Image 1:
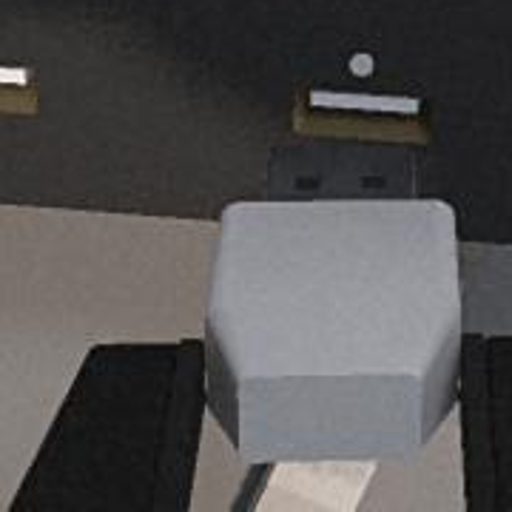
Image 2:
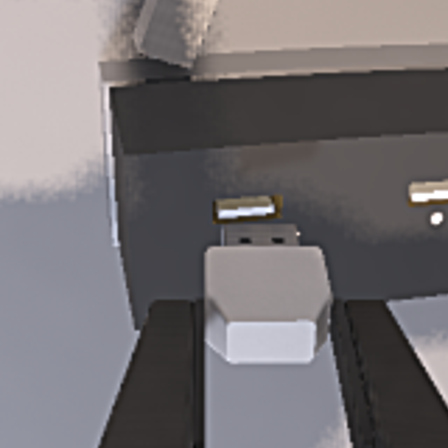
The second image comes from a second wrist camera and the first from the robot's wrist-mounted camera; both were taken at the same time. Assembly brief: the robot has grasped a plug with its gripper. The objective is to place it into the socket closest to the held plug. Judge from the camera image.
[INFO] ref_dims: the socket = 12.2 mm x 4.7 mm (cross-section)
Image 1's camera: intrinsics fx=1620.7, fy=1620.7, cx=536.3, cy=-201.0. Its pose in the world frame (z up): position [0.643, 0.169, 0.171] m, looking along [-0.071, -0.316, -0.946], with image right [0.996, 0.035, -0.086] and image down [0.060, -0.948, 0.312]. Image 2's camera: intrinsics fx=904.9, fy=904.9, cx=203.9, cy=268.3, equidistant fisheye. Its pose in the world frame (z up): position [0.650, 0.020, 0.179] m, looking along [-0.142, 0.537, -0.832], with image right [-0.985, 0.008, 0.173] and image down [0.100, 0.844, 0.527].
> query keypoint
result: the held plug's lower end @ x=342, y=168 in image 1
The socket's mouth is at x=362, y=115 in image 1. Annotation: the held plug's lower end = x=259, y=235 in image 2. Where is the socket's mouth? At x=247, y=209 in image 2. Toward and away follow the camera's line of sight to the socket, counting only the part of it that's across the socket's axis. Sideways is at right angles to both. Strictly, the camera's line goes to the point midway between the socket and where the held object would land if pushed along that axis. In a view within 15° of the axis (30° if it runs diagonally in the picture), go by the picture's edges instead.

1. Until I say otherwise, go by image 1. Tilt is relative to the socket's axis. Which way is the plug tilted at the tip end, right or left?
Left
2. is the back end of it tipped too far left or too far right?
right
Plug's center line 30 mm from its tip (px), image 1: x=330, y=416
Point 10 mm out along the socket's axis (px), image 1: x=339, y=175
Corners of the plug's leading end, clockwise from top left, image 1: x=269, y=145, x=414, y=144, x=413, y=190, x=270, y=192
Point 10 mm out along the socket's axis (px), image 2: x=260, y=238
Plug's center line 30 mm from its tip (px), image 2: x=270, y=341
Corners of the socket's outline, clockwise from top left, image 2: x=213, y=200, x=282, y=194, x=281, y=218, x=213, y=224
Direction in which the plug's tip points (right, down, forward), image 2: [0.00, -0.52, 0.86]
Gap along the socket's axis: 9 mm
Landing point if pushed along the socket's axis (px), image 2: x=247, y=209
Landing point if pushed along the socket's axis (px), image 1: x=362, y=115
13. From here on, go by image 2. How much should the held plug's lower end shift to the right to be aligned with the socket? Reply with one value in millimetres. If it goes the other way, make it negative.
0
